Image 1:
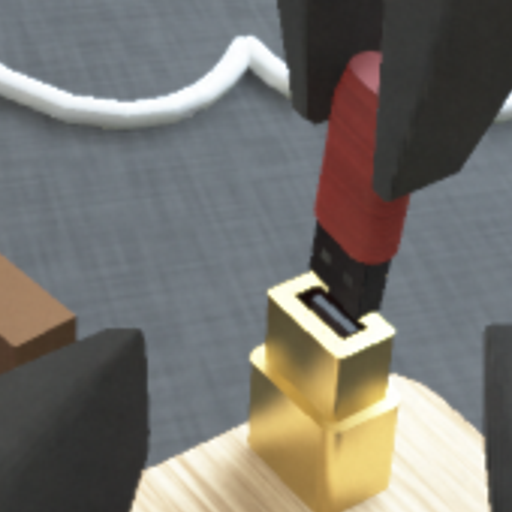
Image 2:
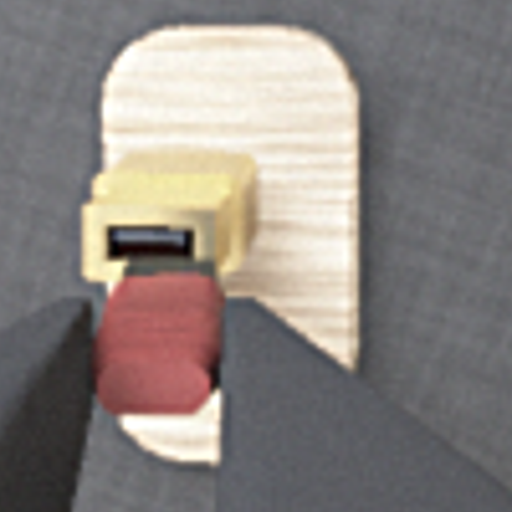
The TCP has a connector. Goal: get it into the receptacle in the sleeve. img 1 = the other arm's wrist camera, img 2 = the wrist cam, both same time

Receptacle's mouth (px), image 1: [330, 311]
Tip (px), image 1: [343, 289]
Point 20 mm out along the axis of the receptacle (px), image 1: [339, 204]
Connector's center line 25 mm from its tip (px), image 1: [369, 162]
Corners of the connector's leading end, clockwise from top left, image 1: [307, 268], [332, 257], [381, 310], [356, 322]
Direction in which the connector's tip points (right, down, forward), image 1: [-0.17, 0.74, 0.65]
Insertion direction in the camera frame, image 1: [-0.10, 0.83, 0.56]
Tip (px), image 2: [171, 274]
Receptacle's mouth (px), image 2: [149, 244]
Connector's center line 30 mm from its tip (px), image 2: [158, 355]
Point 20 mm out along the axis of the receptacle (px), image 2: [114, 283]
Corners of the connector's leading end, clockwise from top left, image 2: [125, 258], [217, 257], [217, 290], [126, 291]
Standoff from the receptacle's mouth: 8 mm
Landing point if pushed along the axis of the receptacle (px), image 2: [183, 258]
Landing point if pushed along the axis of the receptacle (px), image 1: [339, 333]
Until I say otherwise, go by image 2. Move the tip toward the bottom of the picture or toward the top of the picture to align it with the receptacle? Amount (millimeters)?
Up, 2 mm
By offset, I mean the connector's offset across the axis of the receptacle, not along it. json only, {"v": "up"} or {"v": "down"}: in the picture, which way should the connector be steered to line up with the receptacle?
{"v": "up"}
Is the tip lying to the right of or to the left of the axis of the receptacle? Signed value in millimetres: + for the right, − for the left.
5
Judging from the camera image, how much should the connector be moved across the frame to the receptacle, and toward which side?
5 mm toward the left
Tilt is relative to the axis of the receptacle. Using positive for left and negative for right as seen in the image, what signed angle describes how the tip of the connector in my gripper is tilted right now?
8.5°
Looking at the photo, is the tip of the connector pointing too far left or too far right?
It's pointing too far left.
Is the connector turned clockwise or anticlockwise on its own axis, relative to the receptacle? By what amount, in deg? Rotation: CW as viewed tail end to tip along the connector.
Clockwise, 0.1 degrees
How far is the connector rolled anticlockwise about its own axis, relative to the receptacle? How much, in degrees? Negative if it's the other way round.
-0.1
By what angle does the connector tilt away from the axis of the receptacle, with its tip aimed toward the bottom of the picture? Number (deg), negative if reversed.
-1.4
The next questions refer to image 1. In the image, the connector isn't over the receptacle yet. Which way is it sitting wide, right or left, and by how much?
Right, 2 mm
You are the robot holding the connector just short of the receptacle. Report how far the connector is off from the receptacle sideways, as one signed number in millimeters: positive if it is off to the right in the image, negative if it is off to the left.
+2 mm
